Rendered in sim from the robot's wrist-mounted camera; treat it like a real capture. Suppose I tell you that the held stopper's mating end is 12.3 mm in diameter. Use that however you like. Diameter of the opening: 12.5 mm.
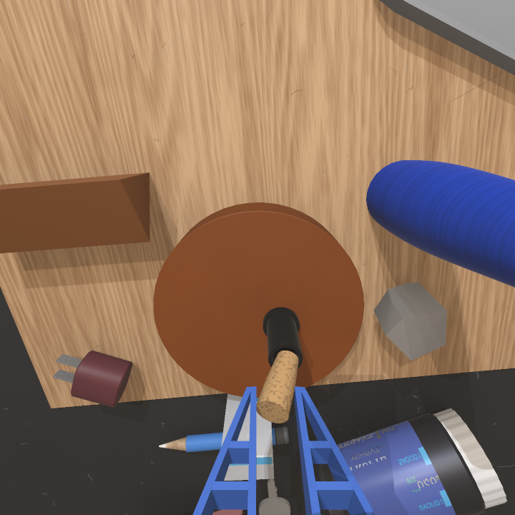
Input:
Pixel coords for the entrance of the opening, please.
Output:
(285, 359)
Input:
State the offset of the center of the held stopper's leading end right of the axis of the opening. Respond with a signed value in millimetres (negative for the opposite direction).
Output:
1.1
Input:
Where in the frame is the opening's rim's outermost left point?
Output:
(272, 360)
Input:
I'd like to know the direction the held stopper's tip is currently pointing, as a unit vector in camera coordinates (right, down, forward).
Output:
[0.31, -0.51, 0.81]
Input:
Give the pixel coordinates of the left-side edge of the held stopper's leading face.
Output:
(277, 356)
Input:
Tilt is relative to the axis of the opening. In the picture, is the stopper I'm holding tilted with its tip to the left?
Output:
No
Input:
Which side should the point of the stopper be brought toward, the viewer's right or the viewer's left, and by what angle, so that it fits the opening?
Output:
The viewer's left, 19°
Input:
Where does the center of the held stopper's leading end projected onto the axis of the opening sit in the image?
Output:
(285, 361)
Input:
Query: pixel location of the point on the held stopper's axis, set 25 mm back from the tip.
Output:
(273, 408)
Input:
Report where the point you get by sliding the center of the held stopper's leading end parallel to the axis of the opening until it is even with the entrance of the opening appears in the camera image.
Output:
(287, 355)
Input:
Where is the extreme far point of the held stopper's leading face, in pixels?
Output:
(289, 366)
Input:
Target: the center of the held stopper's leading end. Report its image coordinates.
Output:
(287, 358)
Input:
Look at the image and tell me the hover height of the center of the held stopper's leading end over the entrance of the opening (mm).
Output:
2.0 mm
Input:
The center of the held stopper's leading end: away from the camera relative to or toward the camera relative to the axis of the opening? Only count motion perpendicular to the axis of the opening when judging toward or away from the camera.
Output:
toward
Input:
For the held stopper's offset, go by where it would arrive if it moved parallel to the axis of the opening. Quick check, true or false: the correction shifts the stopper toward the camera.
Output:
False
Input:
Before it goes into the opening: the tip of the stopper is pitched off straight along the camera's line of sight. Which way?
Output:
Toward the lens
